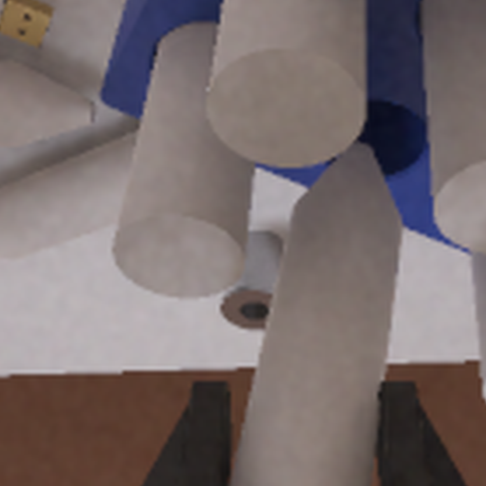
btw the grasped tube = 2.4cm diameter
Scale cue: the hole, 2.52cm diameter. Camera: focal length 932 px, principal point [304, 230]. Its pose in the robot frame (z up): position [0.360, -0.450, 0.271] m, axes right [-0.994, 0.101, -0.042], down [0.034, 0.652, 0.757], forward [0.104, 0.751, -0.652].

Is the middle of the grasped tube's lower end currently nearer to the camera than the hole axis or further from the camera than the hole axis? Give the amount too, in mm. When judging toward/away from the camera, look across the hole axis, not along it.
Nearer, 3 mm
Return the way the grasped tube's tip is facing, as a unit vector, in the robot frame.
[-0.12, -0.01, -0.99]
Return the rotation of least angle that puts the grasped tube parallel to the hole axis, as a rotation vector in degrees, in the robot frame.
[1, -7, 0]
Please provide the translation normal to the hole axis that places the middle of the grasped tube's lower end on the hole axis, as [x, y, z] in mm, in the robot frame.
[-2.8, 3.2, 0.0]
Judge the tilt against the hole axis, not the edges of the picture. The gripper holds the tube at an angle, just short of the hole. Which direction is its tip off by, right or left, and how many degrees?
Right, 7 degrees
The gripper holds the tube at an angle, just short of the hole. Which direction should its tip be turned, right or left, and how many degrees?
Left, 7 degrees
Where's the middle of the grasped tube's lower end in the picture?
[359, 151]
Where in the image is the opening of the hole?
[372, 143]
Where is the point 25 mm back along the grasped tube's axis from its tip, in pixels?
[344, 236]
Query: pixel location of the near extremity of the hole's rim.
[372, 102]
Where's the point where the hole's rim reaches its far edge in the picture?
[372, 180]
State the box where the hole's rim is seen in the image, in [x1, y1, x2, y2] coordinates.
[318, 102, 426, 180]
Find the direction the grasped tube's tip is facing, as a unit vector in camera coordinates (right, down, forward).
[0.16, -0.77, 0.62]
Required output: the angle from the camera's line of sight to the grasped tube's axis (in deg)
46°
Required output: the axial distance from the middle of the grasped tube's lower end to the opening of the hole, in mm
6 mm
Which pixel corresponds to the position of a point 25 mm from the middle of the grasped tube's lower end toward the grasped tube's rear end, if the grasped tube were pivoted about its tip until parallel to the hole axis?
[359, 235]
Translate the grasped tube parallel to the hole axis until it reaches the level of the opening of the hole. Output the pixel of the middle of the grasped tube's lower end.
[359, 133]
